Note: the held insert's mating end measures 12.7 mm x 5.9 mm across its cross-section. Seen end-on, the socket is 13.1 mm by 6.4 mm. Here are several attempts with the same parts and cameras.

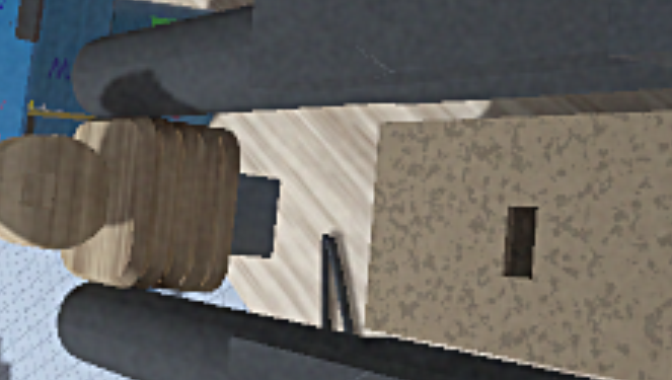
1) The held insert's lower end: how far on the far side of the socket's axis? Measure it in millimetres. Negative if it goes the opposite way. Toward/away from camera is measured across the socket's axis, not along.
1.0
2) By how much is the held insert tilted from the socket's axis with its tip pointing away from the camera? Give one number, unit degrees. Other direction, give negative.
0
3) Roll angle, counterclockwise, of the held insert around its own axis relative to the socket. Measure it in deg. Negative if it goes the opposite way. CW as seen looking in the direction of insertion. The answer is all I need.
0
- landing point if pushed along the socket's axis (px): (515, 230)

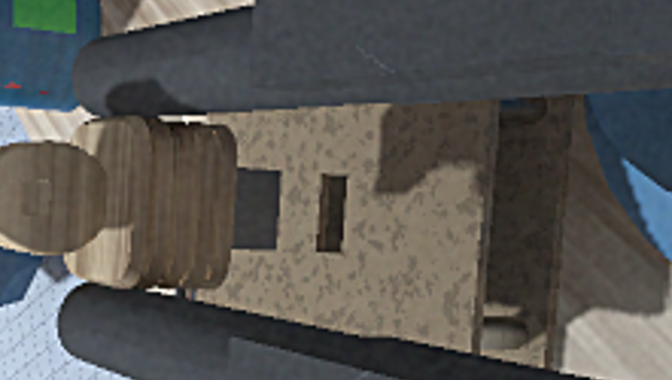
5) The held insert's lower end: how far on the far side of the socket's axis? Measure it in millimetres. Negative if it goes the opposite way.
0.0
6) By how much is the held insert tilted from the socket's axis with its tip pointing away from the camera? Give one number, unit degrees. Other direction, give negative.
0
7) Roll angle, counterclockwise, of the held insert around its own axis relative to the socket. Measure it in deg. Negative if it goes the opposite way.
0
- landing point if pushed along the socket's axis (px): (331, 213)

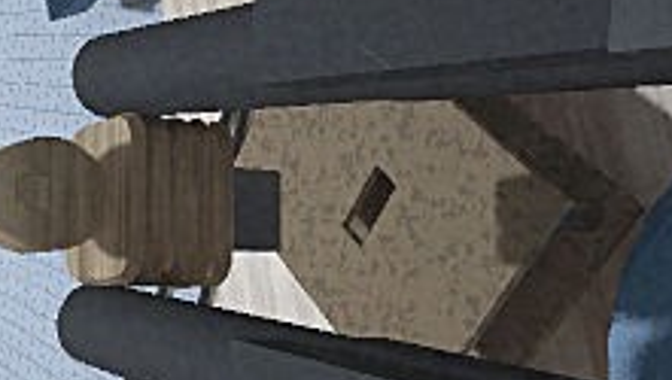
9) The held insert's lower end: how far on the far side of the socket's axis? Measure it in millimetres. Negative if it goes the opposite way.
-2.6
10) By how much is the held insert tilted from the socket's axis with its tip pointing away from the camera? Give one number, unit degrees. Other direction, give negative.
0
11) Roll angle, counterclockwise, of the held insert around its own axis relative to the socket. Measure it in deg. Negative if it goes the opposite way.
41
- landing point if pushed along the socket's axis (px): (378, 220)

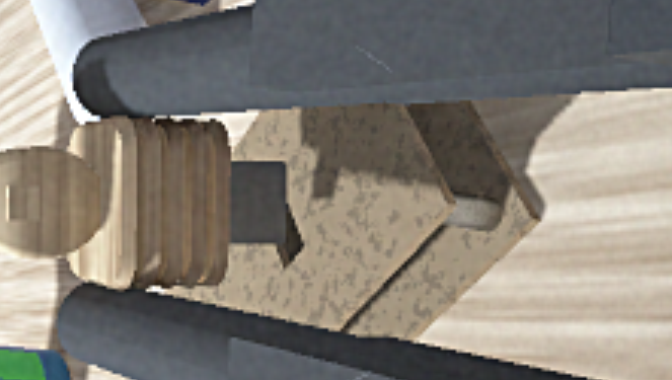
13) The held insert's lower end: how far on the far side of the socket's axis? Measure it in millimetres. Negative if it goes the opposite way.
-7.7
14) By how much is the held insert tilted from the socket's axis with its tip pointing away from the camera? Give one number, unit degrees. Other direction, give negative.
-1
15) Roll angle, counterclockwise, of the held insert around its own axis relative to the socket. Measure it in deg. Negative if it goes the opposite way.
-43
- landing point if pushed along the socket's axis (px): (314, 208)

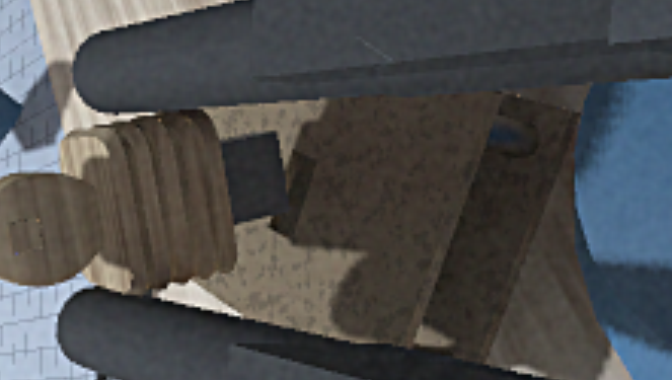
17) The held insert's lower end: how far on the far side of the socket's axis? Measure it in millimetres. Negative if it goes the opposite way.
2.3
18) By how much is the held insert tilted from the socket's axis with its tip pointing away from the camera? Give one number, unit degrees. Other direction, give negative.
-5
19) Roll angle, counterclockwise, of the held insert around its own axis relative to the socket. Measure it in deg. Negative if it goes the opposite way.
15
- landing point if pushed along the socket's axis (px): (286, 172)

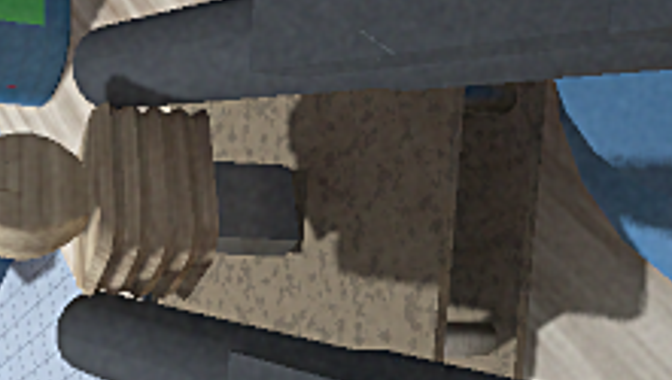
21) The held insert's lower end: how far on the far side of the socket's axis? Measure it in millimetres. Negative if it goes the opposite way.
-2.9
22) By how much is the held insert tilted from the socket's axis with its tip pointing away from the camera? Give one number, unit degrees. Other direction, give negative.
-18
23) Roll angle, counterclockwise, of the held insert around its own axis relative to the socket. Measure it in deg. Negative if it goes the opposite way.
28
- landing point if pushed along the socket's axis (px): (304, 212)

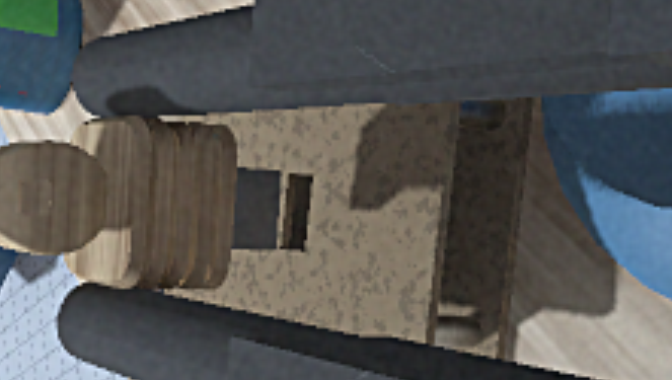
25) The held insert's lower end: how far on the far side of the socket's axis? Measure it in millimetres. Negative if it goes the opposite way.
-5.4
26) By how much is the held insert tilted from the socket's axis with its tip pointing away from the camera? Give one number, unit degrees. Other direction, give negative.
-1
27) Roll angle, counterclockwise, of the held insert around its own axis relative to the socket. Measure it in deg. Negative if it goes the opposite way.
0
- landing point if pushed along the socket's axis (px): (318, 215)

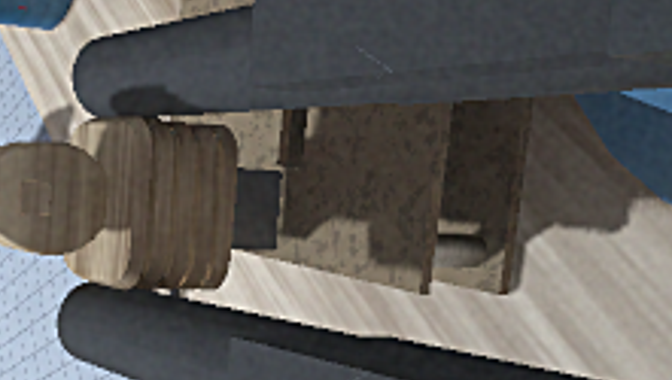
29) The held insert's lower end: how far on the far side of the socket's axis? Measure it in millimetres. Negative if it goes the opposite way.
0.9
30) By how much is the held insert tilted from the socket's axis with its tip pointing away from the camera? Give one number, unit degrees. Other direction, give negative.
1
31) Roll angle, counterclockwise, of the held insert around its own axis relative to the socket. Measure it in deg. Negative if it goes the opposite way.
3
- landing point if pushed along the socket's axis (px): (281, 210)
